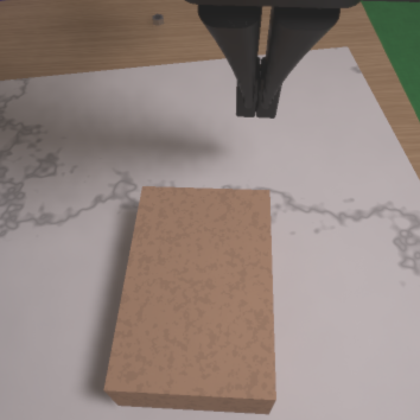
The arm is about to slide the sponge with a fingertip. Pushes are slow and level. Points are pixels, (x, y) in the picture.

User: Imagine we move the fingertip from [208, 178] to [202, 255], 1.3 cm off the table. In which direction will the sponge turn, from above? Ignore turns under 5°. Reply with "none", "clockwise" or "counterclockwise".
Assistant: none
